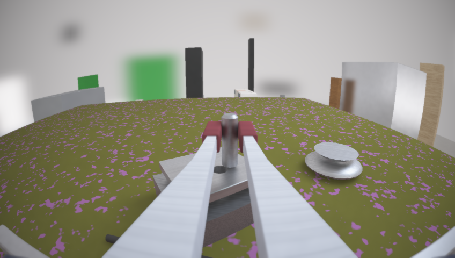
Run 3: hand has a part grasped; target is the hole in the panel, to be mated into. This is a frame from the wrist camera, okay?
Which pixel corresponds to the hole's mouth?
(219, 169)
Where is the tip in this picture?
(229, 166)
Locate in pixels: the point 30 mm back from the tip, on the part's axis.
(229, 126)
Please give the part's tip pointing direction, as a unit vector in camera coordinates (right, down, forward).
[0.00, 0.96, 0.28]
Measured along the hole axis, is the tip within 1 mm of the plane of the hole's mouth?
yes
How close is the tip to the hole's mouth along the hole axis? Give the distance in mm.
0 mm
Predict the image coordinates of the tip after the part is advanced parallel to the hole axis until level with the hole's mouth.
(229, 166)
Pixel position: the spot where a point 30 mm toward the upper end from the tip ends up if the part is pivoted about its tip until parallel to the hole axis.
(229, 126)
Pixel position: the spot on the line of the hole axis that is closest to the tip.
(219, 169)
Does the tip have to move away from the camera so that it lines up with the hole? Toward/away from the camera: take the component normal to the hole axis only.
no
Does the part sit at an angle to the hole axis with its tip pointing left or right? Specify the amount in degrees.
0°
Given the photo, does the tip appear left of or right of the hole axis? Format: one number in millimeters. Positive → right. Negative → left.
7
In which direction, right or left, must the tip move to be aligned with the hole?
left
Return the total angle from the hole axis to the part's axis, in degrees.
0°
